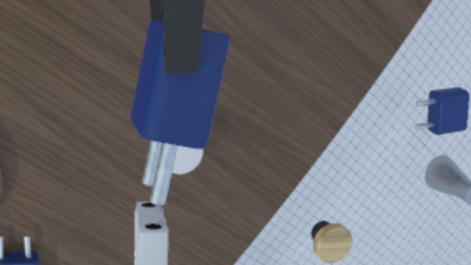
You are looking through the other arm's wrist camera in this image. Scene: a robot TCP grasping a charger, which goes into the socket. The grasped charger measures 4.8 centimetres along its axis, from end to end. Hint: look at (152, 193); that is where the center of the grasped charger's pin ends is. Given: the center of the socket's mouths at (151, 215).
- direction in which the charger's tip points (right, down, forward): [-0.19, 0.95, 0.25]
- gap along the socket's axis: 8.4 mm
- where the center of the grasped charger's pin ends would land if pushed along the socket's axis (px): (151, 221)
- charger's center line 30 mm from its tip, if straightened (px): (154, 89)

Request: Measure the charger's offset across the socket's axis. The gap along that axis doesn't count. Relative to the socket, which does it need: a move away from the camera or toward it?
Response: away

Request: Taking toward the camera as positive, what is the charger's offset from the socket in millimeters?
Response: 4.9 mm

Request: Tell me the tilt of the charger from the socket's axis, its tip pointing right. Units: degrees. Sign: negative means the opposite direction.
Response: -11

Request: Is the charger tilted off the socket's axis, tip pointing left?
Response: yes

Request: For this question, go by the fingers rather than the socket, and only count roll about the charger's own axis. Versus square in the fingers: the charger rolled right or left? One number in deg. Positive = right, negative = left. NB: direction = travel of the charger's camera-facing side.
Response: +3

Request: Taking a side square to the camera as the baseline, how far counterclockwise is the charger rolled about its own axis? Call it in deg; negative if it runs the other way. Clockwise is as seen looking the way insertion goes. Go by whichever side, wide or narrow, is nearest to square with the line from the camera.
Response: +11

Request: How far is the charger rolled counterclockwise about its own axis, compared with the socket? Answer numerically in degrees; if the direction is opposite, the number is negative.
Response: +3
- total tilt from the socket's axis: 11°
